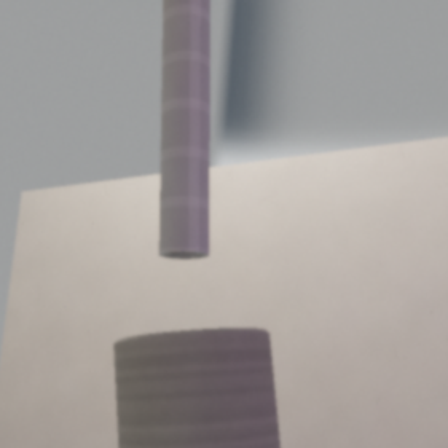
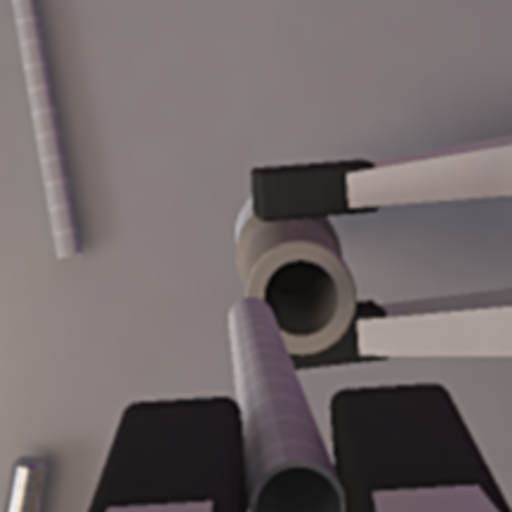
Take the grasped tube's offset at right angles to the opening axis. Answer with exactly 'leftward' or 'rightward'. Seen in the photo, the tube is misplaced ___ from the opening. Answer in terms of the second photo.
leftward

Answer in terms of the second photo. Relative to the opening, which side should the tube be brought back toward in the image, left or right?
Right

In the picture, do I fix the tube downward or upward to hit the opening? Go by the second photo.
Fix it upward in the picture.

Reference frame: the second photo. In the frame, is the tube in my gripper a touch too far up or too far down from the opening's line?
down

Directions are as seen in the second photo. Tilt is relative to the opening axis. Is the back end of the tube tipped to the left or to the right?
right

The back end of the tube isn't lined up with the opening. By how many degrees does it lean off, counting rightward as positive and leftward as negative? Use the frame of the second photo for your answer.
+2°

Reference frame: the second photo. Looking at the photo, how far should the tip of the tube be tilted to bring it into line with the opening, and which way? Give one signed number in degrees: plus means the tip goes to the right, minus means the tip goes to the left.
2°

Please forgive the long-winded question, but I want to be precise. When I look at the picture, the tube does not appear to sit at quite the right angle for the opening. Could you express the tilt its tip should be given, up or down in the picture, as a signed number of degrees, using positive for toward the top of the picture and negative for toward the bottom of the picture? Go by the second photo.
+5°

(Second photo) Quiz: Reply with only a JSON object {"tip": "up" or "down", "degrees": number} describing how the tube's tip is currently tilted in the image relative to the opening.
{"tip": "down", "degrees": 5}
